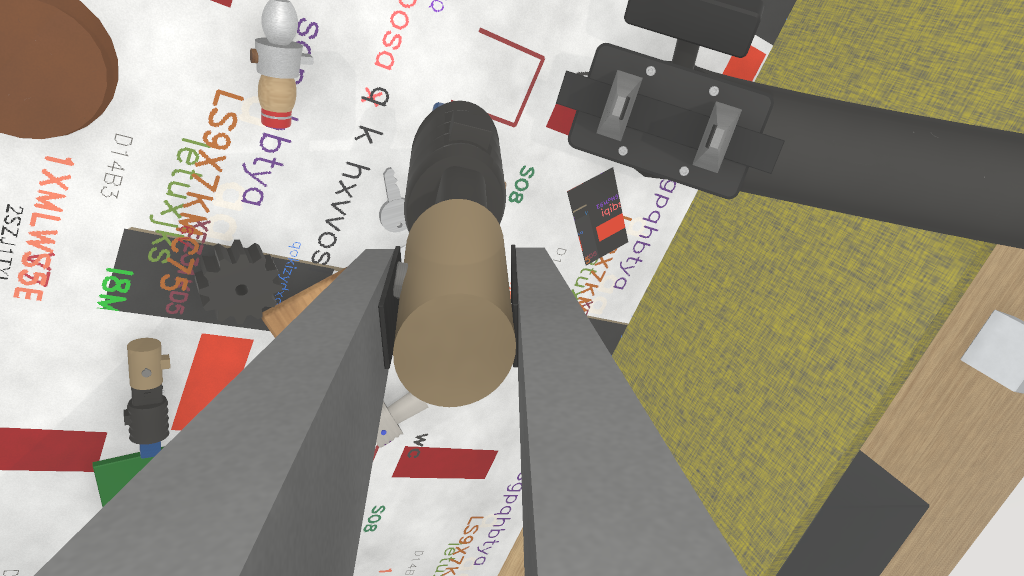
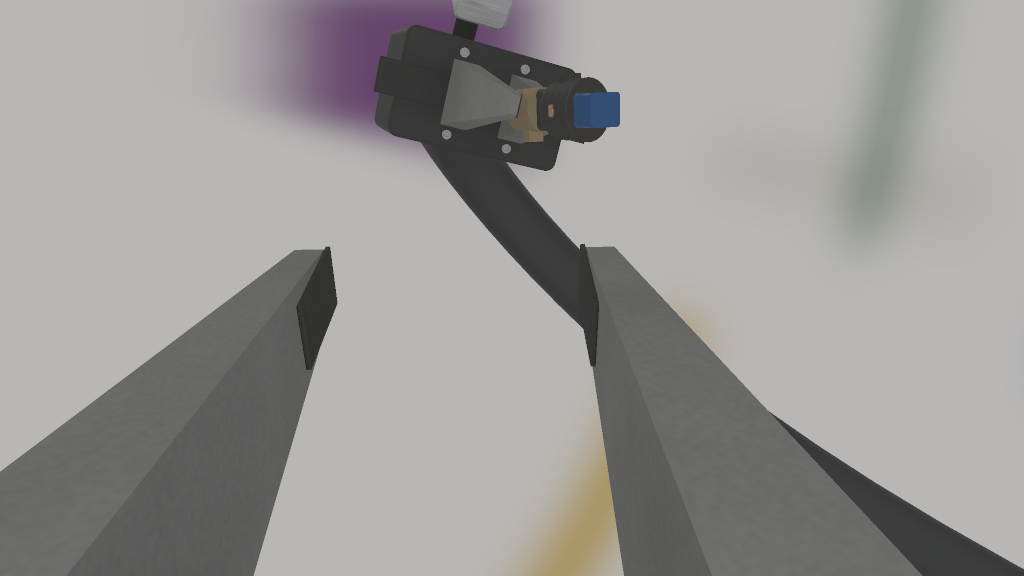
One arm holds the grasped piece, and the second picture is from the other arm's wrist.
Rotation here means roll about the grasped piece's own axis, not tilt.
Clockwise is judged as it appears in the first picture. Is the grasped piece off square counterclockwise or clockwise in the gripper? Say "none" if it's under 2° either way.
clockwise
